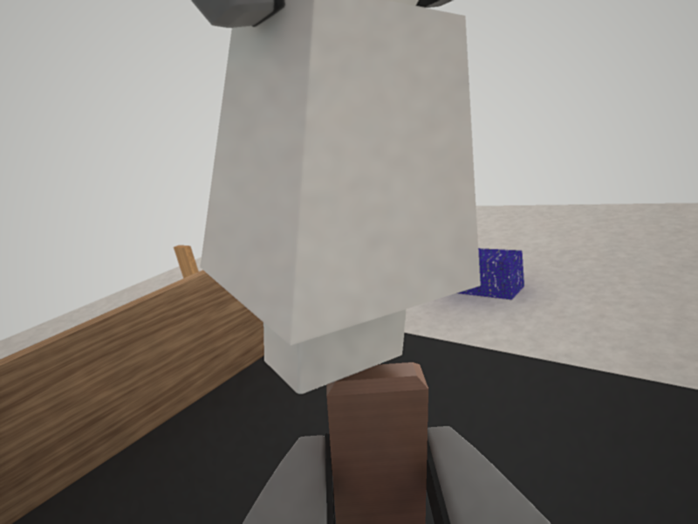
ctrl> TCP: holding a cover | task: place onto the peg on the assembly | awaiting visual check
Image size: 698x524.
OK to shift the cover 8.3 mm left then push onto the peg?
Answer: No. That move goes the wrong way. Tilt the cover's tail end 5° left, pivoting on its leading end. Twist it 33° clockwise, as seen from its tail end. Move the cover 8.3 mm right. Then push it straight on.
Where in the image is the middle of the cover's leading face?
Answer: (334, 357)
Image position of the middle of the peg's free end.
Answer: (375, 371)
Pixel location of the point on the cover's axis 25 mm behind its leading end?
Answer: (339, 243)
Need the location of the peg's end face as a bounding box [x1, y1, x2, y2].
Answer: [335, 362, 416, 381]
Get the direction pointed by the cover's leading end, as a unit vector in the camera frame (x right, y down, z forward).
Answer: [-0.04, 0.93, 0.36]
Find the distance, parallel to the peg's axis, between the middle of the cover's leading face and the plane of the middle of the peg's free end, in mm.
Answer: 3.8 mm
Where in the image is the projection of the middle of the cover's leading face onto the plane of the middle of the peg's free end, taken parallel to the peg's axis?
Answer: (335, 373)
